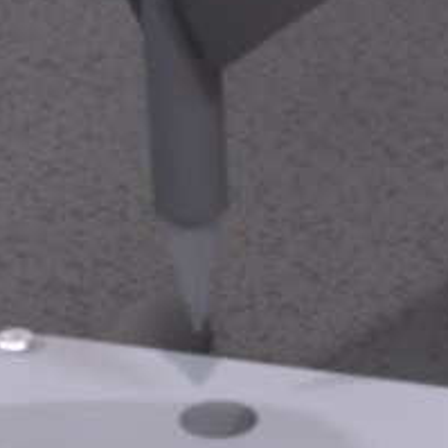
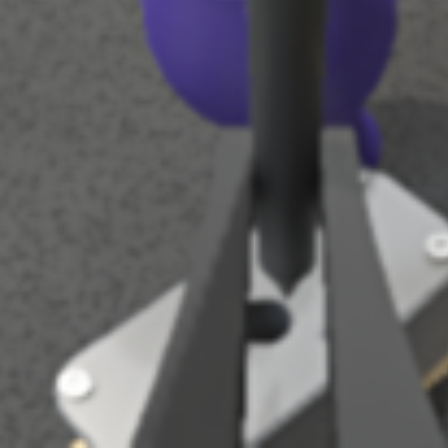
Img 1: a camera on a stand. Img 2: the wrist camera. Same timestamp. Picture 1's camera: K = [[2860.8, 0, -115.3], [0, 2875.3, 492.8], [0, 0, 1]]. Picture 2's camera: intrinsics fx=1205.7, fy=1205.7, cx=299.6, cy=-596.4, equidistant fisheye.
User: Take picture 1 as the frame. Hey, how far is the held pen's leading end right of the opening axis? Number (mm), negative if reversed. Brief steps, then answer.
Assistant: Leading end at [197, 329], opening at [218, 419]
Gap along the axis ≈ 10.5 mm
Pushed straight in, it lands at [199, 403]
Its miss has a component of 18.9 px left
Scale that way ≈ 7.87 px/mm
Offset = 18.9 / 7.87 = 2.4 mm
Answer: -2.4

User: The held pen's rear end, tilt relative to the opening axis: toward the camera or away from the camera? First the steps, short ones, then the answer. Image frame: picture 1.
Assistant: Leading end at [197, 329]
30 mm back along its center line: [185, 102]
If it were straight, that would be at [194, 108]
The difference has a component of 8.0 px away from the camera
At about 3.21 px/mm, that's 8.0 / 3.21 = 2.5 mm
Its rear end leans asin(2.5 / 30) = 5° that way, so its leading end points toward the camera
Answer: away

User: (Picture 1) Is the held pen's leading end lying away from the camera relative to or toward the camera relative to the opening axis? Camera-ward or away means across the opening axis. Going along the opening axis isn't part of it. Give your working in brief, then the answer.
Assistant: Picture 1: leading end at [197, 329], opening at [218, 419]
Picture 2: leading end at [287, 297], opening at [264, 321]
Let g be the gap along the axis, d the offset away from picture 1's camera, and s the offset to the right in picture 1
s ≈ -2.4 mm
In picture 1 it looks 11.3 mm out along the axis: 0.88 g + 0.48 d = 11.3
In picture 2 it looks 3.2 mm out along the axis: 0.41 g - 0.63 d - 0.66 s = 3.2
Solving: g = 10.5 mm, d = 4.3 mm
Answer: away

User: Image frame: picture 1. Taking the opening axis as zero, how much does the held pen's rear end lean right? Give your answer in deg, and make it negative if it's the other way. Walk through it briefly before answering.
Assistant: Leading end at [197, 329]
30 mm back along its center line: [185, 102]
If it were straight, that would be at [194, 108]
The difference has a component of 8.7 px left
At about 8.25 px/mm, that's 8.7 / 8.25 = 1.1 mm
Its rear end leans asin(1.1 / 30) = 2° that way, so its leading end points right
Answer: -2

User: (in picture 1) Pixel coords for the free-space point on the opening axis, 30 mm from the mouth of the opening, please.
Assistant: [215, 202]

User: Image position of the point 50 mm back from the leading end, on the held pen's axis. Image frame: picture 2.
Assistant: [287, 156]

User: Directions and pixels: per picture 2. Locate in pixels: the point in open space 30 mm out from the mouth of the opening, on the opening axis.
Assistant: [243, 250]

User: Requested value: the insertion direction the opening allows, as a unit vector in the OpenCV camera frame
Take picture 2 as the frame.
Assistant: [0.08, 0.92, 0.39]

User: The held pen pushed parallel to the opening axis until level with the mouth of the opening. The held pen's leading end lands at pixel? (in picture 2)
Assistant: [292, 320]
